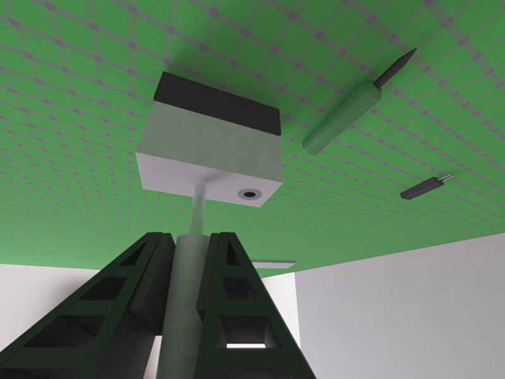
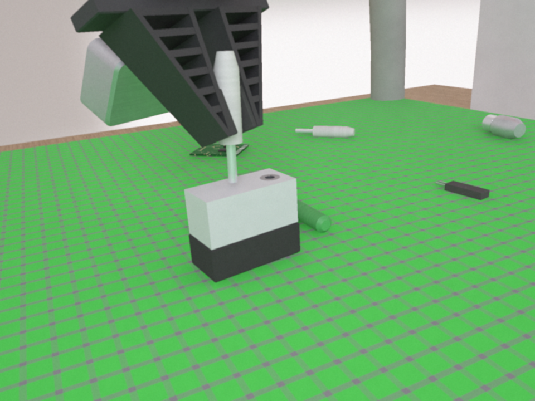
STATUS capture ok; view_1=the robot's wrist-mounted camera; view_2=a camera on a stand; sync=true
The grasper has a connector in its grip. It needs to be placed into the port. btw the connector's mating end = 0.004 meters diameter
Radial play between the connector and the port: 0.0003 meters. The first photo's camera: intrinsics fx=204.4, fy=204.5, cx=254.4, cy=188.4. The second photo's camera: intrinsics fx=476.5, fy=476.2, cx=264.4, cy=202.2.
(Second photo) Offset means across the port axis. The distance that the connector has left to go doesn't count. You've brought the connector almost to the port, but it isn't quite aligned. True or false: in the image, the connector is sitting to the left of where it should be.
True
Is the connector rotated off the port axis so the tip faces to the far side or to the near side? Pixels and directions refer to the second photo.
near side
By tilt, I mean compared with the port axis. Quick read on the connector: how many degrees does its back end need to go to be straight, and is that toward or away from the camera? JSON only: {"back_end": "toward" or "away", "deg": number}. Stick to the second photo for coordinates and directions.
{"back_end": "toward", "deg": 2}
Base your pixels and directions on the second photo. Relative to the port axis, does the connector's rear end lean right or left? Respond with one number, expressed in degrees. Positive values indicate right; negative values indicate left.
1
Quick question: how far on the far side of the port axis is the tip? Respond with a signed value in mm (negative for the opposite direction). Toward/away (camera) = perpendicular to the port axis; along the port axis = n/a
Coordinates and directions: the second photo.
-8
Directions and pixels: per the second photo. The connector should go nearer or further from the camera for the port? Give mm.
Further, 8 mm.
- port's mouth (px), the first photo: (249, 194)
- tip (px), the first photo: (200, 186)
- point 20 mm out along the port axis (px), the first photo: (248, 248)
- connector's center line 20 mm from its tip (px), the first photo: (194, 245)
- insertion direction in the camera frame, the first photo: [0.00, -0.87, 0.49]
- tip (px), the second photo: (233, 182)
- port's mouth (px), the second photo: (269, 177)
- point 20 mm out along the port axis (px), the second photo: (267, 134)
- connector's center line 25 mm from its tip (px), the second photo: (229, 126)
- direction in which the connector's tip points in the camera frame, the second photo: [0.04, 0.94, 0.33]
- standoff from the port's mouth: 1 mm
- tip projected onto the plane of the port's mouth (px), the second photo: (233, 185)
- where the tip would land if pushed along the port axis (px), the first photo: (201, 183)
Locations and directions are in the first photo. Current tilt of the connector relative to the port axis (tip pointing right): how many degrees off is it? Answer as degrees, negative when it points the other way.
-2
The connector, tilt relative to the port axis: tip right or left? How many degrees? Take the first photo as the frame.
2° left
